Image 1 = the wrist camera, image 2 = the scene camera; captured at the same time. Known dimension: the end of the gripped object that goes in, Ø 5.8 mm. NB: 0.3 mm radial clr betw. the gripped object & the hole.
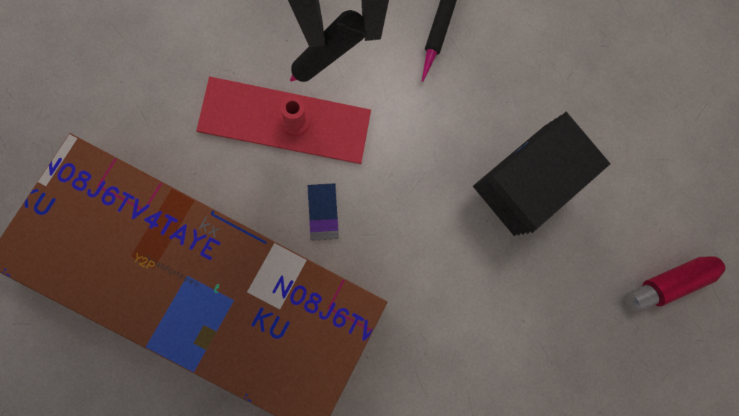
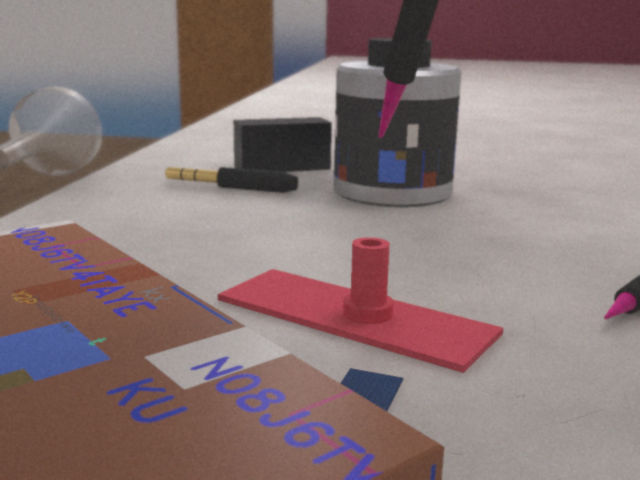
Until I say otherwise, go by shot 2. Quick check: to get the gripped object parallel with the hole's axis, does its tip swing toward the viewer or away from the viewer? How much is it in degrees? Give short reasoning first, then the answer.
If it were straight, the gripped object would be seen about 80° from end-on
It's seen about 66° from end-on
Its tail end leans 80 - 66 = 14° toward the viewer, so its tip points away from the viewer
So: toward, 14°
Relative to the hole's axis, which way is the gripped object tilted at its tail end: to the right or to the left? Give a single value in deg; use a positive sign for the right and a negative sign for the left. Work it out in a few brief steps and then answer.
Tip at (380, 136)
30 mm back along its center line: (411, 33)
If it were straight, that would be at (385, 24)
The difference has a component of 25.5 px to the right
At about 3.83 px/mm, that's 25.5 / 3.83 = 6.7 mm
Its tail end leans asin(6.7 / 30) = 13° that way, so its tip points to the left
So: +13
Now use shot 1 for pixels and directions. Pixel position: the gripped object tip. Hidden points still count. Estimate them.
(291, 80)
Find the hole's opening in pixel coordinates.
(292, 107)
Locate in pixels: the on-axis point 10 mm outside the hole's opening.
(291, 99)
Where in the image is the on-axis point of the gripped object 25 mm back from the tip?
(307, 65)
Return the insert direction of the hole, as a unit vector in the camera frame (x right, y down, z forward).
[-0.10, 0.13, 0.99]
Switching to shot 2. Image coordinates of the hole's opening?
(371, 242)
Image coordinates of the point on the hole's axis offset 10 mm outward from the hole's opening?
(372, 209)
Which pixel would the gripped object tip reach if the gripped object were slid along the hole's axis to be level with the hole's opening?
(376, 242)
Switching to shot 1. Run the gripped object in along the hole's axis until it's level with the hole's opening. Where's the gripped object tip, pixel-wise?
(295, 106)
